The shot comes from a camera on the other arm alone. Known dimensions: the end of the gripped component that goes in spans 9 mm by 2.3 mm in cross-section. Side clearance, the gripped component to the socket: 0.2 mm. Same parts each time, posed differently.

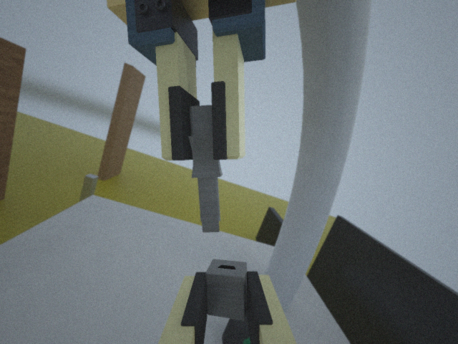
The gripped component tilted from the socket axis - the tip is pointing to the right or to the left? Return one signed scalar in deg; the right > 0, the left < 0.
+1.7
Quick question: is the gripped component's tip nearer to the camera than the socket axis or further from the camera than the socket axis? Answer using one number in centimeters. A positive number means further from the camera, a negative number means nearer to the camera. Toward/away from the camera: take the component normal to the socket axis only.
+0.25
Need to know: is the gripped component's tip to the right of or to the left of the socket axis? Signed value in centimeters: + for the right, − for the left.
-0.78
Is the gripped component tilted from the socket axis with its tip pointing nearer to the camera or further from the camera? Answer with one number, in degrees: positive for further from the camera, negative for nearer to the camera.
+1.4
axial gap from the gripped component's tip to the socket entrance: 1.89 cm

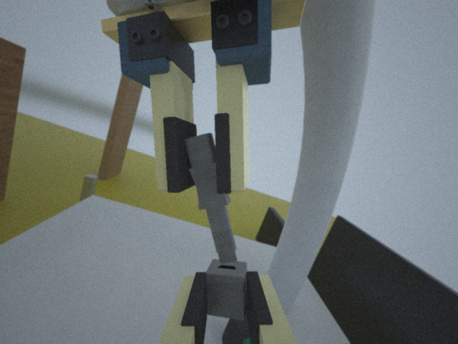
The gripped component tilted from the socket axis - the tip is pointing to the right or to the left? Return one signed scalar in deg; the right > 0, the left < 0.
+11.9
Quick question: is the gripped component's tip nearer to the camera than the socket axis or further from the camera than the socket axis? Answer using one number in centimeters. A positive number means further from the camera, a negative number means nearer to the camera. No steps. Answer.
-0.42
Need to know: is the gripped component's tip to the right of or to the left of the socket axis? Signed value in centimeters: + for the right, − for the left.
+0.12
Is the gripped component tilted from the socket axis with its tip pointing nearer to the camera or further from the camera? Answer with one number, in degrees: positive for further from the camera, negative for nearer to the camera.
-0.6
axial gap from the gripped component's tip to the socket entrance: 0.57 cm

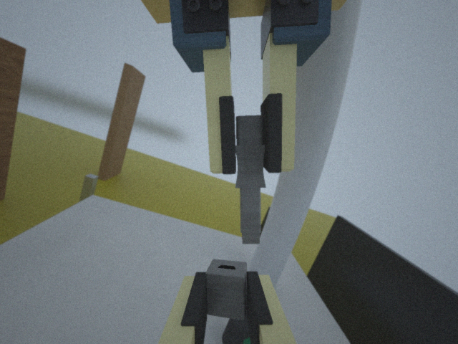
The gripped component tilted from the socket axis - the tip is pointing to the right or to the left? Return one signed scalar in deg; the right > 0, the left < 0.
0.0
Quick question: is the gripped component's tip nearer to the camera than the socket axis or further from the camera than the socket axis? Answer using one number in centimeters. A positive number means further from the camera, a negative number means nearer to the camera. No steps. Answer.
-0.04
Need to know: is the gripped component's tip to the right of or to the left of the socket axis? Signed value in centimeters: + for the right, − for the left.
+1.27
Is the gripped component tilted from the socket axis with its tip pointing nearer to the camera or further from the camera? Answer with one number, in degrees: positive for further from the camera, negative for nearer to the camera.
0.0
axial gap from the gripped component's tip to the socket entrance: 1.35 cm

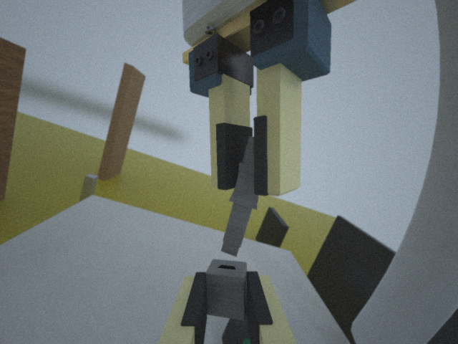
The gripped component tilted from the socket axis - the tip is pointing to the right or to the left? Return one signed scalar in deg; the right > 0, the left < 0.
-16.2
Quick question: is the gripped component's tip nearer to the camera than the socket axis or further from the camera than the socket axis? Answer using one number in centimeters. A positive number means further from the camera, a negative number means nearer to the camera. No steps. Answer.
+0.45
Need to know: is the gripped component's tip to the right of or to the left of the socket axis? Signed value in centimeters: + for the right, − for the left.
+0.12
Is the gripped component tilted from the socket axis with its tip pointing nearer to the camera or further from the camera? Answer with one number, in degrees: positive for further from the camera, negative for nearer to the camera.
+4.5
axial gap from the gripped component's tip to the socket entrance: 0.53 cm

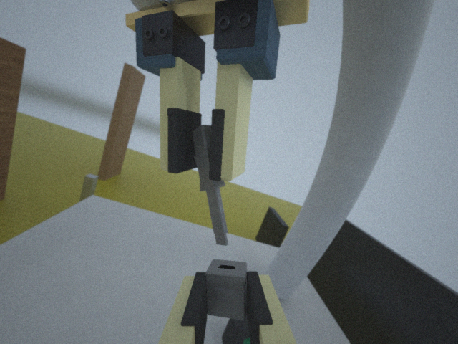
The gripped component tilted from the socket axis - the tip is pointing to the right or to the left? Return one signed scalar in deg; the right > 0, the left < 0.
+9.5
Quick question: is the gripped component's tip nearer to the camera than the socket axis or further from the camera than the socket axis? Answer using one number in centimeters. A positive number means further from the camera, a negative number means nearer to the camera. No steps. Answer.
+0.02
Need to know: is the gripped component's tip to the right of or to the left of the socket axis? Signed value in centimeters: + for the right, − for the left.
-0.20
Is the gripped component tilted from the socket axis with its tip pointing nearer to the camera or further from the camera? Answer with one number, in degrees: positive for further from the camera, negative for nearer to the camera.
-13.2
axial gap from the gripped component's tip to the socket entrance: 1.25 cm

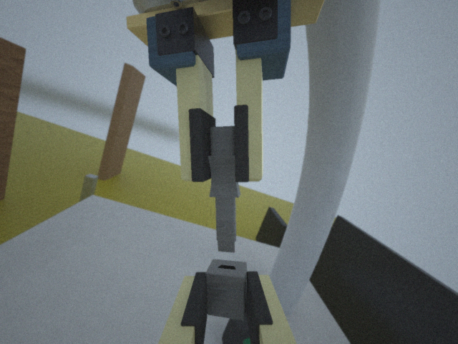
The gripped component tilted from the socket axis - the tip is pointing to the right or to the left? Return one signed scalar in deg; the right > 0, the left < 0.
0.0
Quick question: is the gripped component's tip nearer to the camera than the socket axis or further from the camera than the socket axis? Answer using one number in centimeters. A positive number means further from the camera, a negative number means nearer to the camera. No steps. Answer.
0.00
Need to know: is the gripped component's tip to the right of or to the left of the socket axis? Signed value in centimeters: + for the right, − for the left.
0.00
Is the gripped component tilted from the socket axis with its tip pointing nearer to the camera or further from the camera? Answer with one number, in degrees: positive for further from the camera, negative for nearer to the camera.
0.0
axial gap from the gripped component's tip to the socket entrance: 0.89 cm

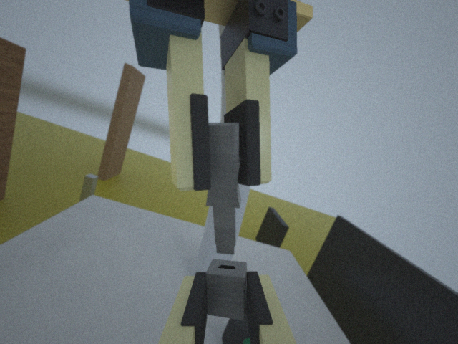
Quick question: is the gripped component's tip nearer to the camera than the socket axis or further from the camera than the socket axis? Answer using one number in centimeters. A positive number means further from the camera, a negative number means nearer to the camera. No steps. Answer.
-0.32
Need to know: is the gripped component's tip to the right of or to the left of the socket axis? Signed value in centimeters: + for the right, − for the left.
-0.05
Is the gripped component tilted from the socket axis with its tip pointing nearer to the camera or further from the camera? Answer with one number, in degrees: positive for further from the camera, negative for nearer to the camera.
+17.6
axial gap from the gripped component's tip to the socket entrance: 1.00 cm

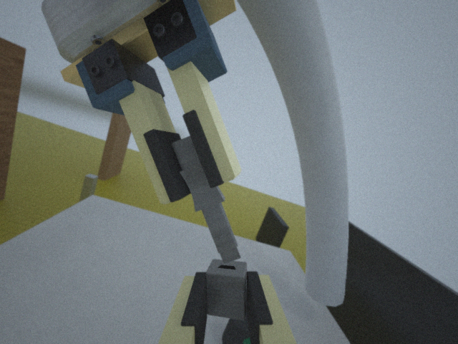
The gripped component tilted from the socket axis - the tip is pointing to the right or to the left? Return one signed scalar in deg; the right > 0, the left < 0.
+19.7
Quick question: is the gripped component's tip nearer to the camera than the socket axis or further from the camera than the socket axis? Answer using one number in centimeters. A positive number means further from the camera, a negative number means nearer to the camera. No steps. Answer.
-0.54
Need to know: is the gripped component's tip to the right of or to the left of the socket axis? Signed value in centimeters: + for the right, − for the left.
+0.29
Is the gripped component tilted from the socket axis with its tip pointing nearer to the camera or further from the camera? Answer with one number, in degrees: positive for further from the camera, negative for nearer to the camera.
-3.1
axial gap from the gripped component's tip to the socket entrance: 0.72 cm
